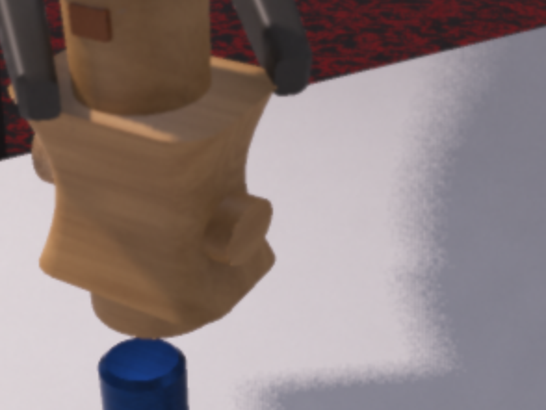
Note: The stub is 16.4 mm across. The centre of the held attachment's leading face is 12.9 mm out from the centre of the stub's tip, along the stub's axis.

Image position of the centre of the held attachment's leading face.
(159, 296)
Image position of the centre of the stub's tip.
(141, 358)
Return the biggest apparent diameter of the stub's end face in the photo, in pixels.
74 px
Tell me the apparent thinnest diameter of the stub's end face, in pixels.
43 px
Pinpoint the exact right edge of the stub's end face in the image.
(178, 355)
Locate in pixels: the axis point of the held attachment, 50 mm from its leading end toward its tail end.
(136, 22)
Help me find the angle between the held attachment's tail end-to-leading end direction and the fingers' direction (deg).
80°
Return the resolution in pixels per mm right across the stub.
5.5
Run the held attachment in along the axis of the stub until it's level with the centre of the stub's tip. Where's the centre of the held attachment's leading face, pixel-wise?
(163, 355)
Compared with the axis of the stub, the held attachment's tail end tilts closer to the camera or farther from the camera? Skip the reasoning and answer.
Closer
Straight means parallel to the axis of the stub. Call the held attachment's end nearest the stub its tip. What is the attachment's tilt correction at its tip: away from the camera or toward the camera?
The tip needs 4° toward the camera.
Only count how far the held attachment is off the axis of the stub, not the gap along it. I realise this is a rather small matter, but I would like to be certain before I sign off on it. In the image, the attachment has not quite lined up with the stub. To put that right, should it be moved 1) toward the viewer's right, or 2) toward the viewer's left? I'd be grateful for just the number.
2
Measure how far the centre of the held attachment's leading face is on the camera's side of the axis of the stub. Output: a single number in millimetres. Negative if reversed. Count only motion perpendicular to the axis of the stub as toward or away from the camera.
0
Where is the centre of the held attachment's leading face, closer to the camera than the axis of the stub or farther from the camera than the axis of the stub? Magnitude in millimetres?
0 mm
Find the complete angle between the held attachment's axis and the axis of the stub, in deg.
5°
